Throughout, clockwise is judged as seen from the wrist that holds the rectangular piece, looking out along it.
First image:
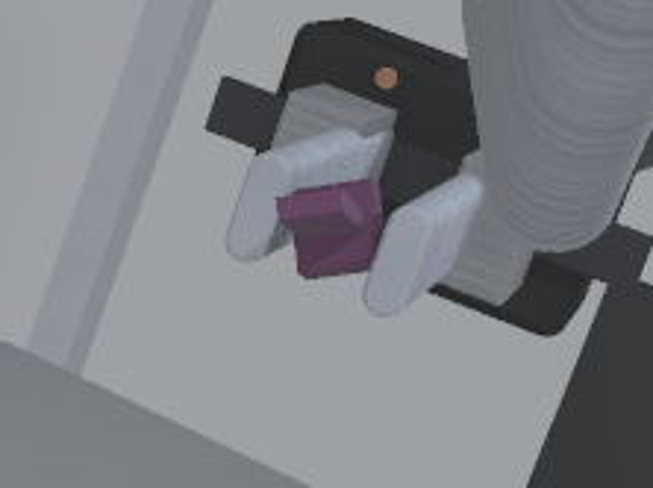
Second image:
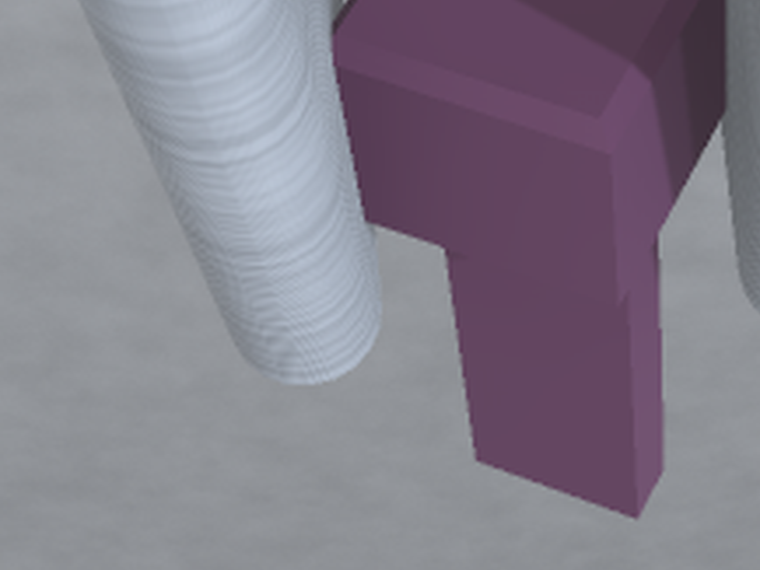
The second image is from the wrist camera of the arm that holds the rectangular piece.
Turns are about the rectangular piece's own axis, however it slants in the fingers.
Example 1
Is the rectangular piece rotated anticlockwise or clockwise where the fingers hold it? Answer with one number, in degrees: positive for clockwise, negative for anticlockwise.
29
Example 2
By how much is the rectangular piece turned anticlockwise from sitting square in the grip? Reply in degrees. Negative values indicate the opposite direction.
-29
